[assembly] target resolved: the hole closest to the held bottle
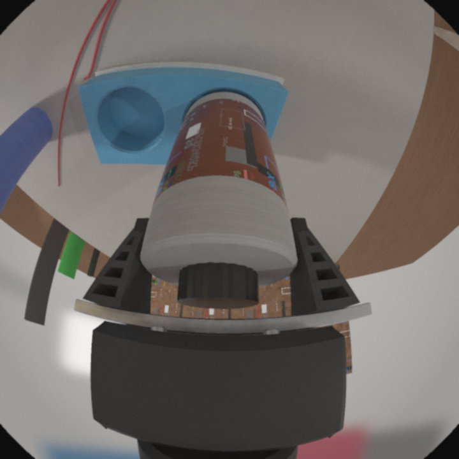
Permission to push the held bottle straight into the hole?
Yes. It's lined up and straight, so guide it straight in.

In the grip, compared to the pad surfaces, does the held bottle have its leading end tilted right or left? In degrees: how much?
0.0°

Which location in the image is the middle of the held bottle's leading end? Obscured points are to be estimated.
(223, 127)

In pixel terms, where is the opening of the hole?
(223, 126)

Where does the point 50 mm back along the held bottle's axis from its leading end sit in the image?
(222, 164)

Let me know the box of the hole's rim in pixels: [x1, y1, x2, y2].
[184, 89, 263, 157]

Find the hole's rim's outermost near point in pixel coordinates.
(225, 89)

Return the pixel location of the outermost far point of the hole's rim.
(222, 157)

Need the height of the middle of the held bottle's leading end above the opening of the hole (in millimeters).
1.6 mm

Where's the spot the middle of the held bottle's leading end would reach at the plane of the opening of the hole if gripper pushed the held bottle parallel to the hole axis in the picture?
(223, 126)

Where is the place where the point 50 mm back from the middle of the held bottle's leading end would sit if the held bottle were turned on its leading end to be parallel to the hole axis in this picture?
(222, 164)

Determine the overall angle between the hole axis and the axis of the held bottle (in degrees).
0.3°
